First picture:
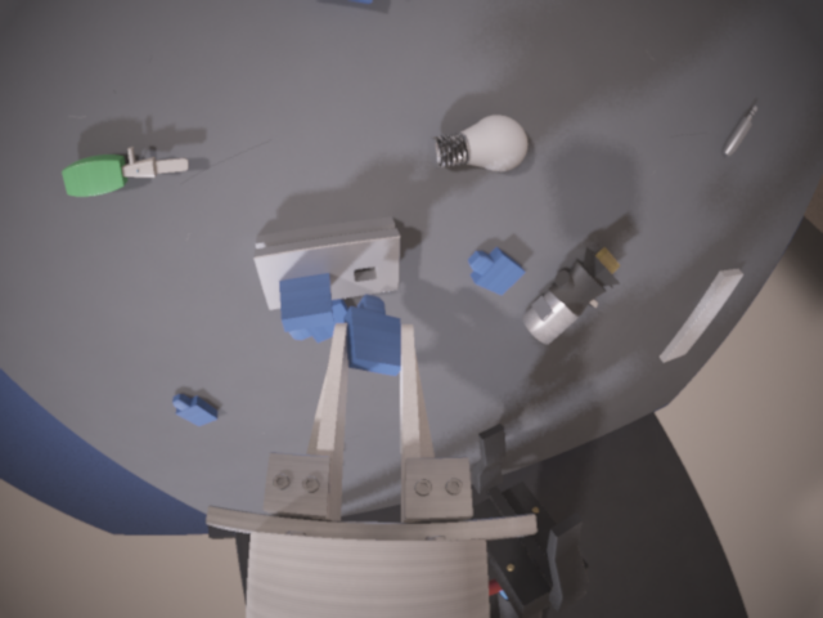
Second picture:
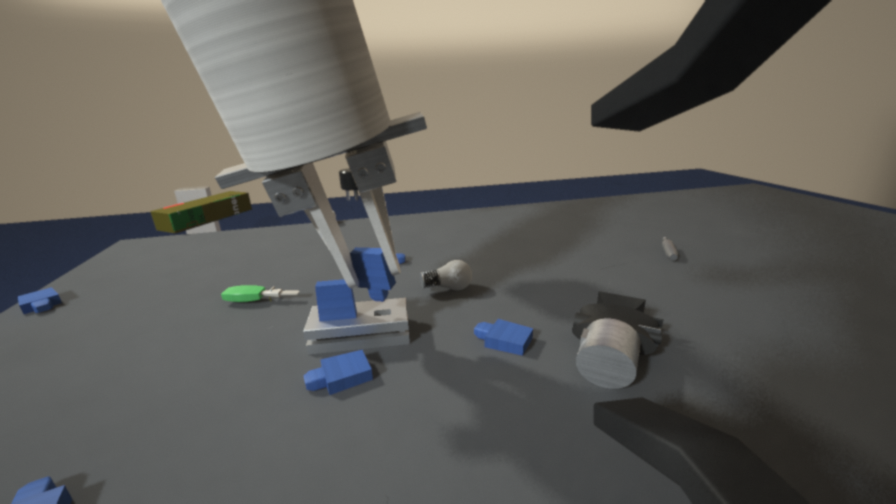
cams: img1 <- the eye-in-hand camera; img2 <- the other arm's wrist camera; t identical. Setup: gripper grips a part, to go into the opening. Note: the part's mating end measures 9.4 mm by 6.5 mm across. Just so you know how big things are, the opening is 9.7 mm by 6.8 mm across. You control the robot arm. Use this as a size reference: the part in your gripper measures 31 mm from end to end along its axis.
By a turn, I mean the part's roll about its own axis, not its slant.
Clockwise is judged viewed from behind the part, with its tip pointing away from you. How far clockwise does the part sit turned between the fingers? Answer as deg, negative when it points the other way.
27

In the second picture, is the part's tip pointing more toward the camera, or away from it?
away
